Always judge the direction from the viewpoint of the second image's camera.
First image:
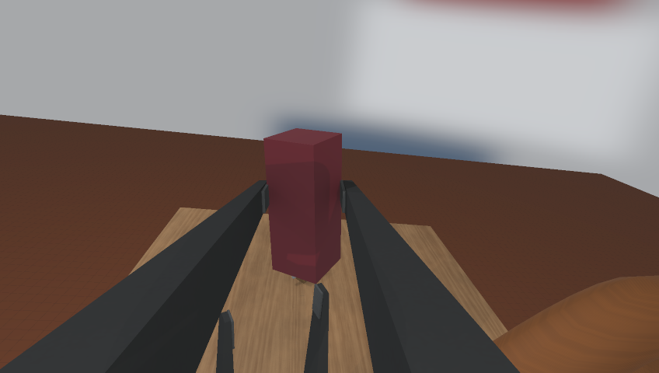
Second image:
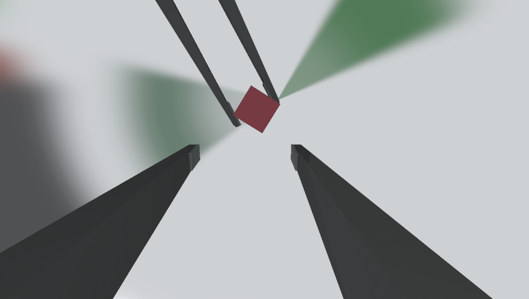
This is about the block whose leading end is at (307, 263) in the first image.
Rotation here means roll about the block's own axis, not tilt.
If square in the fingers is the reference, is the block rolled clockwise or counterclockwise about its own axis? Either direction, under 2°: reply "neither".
counterclockwise
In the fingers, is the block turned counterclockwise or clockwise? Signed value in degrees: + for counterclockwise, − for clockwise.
30
